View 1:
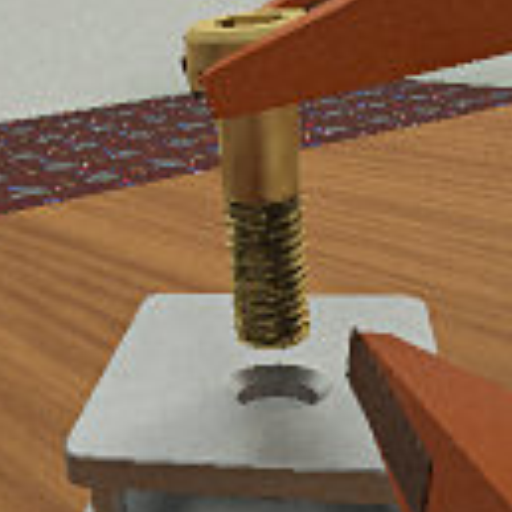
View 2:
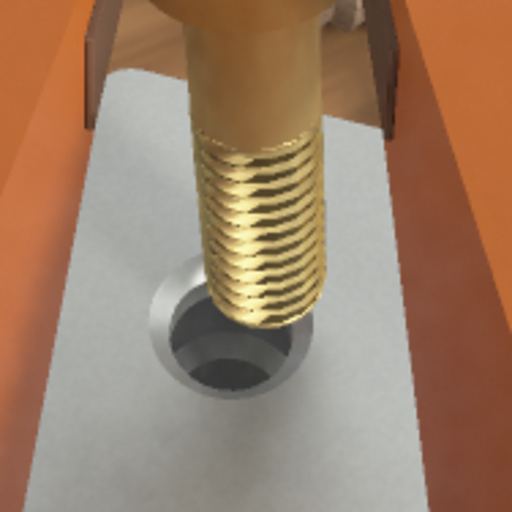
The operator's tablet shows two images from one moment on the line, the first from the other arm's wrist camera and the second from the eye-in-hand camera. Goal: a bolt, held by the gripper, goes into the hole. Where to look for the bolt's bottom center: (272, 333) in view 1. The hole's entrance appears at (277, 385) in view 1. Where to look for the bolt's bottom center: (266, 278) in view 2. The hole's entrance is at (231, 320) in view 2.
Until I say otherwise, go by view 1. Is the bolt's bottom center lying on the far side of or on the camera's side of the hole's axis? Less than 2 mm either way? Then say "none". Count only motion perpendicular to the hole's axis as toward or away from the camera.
far side
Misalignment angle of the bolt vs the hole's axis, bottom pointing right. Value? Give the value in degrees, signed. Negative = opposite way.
3.0
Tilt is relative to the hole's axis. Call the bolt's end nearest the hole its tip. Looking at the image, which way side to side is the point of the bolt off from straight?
Right
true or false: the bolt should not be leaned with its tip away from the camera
true
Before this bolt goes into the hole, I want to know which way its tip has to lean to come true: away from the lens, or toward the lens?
Toward the lens
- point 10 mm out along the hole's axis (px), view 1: (276, 326)
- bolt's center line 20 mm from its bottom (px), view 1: (264, 214)
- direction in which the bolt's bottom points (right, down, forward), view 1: [0.12, 0.91, 0.39]
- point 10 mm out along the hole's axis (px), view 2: (232, 261)
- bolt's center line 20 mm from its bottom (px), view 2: (257, 133)
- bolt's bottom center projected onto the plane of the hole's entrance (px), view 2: (263, 322)
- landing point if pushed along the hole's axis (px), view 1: (273, 377)
